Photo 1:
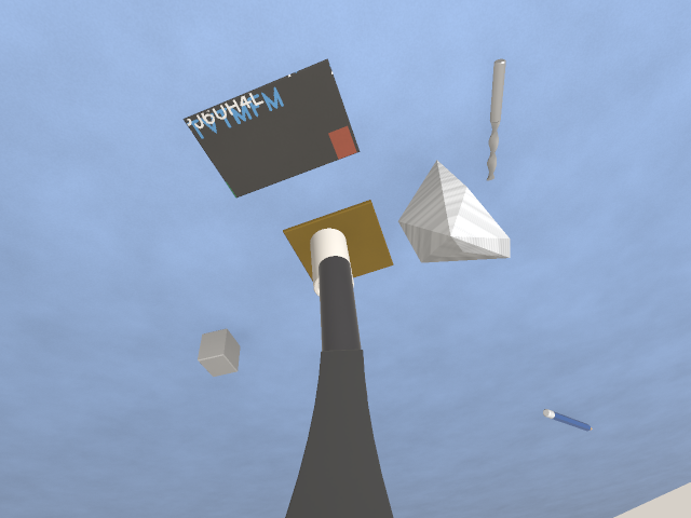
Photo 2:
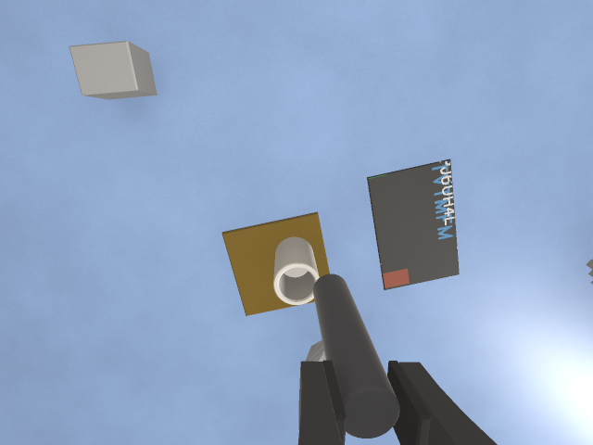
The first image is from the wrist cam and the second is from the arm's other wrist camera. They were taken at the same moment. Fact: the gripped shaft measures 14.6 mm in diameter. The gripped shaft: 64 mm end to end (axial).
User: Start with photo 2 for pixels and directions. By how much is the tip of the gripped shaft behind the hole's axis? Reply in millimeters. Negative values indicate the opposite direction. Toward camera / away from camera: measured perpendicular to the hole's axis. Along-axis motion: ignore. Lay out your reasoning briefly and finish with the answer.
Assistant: Photo 2: tip at (330, 289), hole at (296, 284)
Photo 1: tip at (334, 266), hole at (333, 286)
Let g be the gap along the axis, d the offset away from photo 2's camera, and s the offset to the right in photo 2
s ≈ 13.3 mm
In photo 2 it looks 3.0 mm out along the axis: 0.46 g + 0.88 d - 0.09 s = 3.0
In photo 1 it looks -9.2 mm out along the axis: 0.74 g - 0.16 d - 0.66 s = -9.2
Solving: g = 0.4 mm, d = 4.6 mm
Answer: 4.6
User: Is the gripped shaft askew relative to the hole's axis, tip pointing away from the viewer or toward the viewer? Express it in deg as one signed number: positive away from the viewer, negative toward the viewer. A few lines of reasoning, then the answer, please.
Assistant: If it were straight, the gripped shaft would be seen about 29° from end-on
It's seen about 27° from end-on
Its back end leans 29 - 27 = 2° toward the viewer, so its tip points away from the viewer
Answer: 2
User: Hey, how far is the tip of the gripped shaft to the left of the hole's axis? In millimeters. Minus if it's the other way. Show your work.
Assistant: Tip at (330, 289), hole at (296, 284)
Gap along the axis ≈ 0.4 mm
Pushed straight in, it lands at (329, 288)
Its miss has a component of 31.8 px to the right
Scale that way ≈ 2.39 px/mm
Offset = 31.8 / 2.39 = 13.3 mm
Answer: -13.3
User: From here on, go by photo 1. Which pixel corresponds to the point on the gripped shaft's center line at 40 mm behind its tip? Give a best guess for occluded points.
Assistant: (340, 340)
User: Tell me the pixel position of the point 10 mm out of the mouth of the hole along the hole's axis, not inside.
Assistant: (336, 302)
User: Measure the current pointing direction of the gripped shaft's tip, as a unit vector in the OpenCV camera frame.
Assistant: [-0.08, -0.69, 0.72]
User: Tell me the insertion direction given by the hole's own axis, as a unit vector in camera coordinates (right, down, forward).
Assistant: [-0.12, -0.68, 0.72]
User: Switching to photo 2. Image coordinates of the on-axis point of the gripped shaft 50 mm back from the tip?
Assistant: (355, 372)
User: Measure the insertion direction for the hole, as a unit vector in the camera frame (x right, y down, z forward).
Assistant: [-0.04, -0.28, 0.96]
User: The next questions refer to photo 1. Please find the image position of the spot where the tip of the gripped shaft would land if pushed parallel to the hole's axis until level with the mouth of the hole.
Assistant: (334, 265)
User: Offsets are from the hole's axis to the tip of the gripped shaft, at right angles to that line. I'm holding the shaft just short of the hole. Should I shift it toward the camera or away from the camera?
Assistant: I should shift it away from the camera.
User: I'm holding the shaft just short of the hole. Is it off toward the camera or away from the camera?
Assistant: It's off toward the camera.
